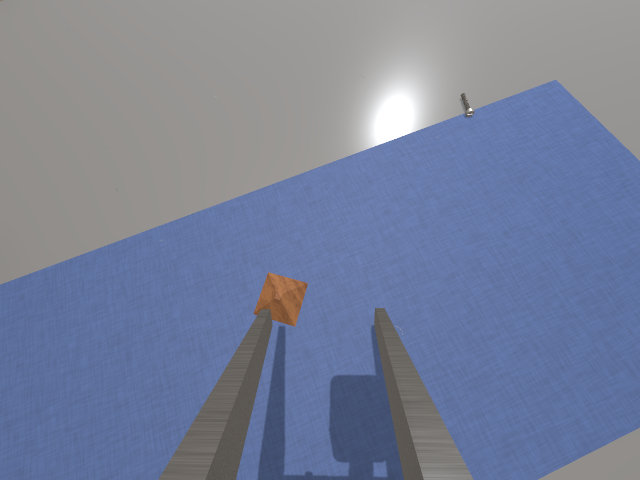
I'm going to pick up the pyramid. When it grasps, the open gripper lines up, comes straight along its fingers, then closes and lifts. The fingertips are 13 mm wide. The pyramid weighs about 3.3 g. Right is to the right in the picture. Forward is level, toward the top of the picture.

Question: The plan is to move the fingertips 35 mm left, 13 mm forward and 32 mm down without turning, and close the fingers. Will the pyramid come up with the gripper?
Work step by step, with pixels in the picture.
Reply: Open fingertips: [236, 302] and [320, 300]
Their height above the table: 8 mm
Way in: clear.
The fingers overlap it by 4 mm from their tips.
They meet a corner or a slope.
That's too steep for friction to hold.
Answer: No.
